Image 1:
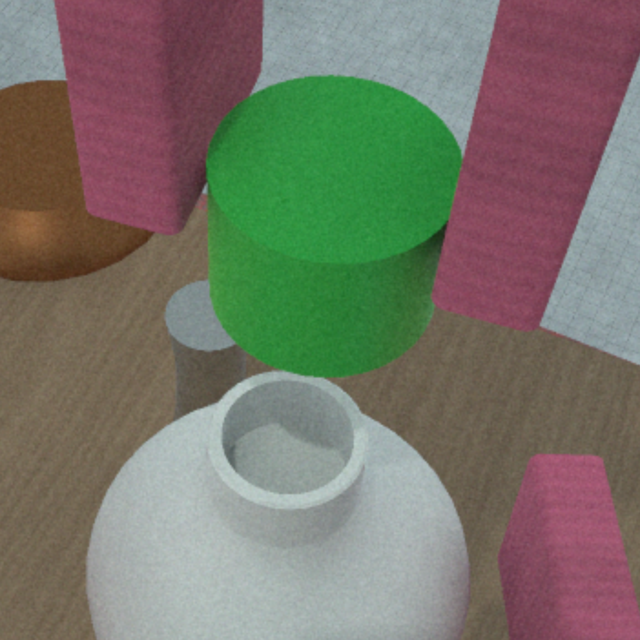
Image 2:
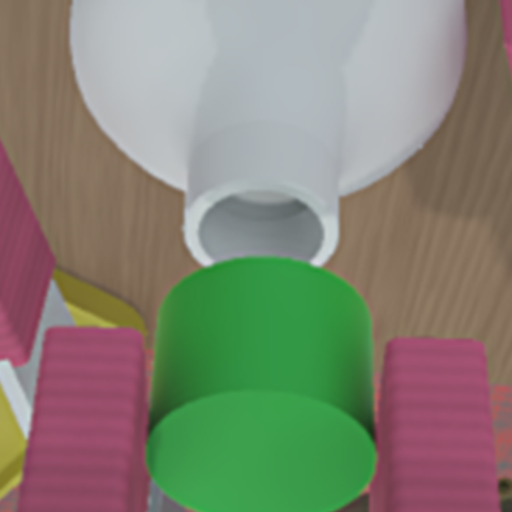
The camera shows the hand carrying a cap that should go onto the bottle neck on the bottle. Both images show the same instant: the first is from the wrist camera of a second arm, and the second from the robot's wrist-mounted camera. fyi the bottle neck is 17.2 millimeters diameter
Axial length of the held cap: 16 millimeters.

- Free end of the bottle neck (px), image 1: [287, 435]
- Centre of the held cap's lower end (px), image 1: [322, 285]
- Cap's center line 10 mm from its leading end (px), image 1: [329, 215]
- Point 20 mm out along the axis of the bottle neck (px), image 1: [296, 322]
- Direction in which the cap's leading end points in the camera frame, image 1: [0.00, 0.55, 0.83]
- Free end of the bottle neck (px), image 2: [261, 234]
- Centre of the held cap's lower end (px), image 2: [264, 326]
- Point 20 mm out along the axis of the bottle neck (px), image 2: [255, 376]
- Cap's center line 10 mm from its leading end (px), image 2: [262, 406]
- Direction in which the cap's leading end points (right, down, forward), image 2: [0.03, -0.74, 0.68]
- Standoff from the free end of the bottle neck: 18 mm
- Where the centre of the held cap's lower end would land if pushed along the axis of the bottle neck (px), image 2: [268, 196]
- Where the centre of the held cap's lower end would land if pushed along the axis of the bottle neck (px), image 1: [311, 391]

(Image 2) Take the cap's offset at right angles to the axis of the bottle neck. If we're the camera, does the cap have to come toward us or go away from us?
away from us

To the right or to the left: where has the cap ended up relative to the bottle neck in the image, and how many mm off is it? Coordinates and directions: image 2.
To the right, 1 mm

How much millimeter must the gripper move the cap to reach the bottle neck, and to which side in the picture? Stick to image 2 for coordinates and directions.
1 mm to the left

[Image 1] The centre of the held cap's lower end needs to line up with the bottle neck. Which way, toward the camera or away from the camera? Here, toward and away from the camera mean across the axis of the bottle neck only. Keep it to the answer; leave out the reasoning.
Toward

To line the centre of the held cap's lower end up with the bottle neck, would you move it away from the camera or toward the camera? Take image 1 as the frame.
Toward
